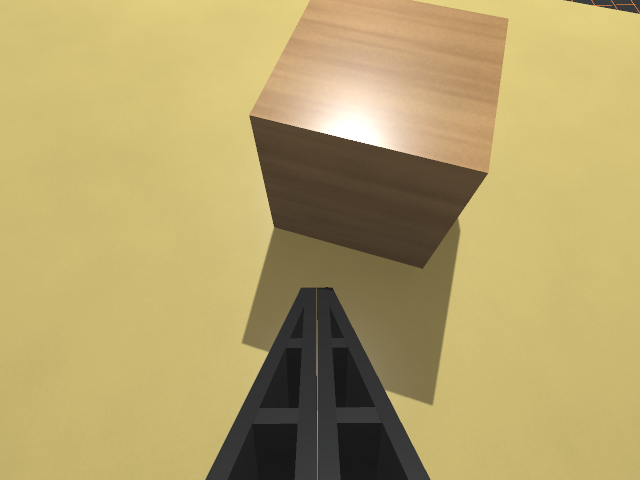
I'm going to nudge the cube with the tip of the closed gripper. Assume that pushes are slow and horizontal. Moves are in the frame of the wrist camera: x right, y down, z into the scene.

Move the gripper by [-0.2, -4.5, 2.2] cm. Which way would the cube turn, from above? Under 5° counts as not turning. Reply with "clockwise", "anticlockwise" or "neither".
clockwise

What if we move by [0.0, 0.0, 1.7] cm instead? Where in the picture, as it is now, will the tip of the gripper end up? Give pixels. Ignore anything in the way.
[317, 301]
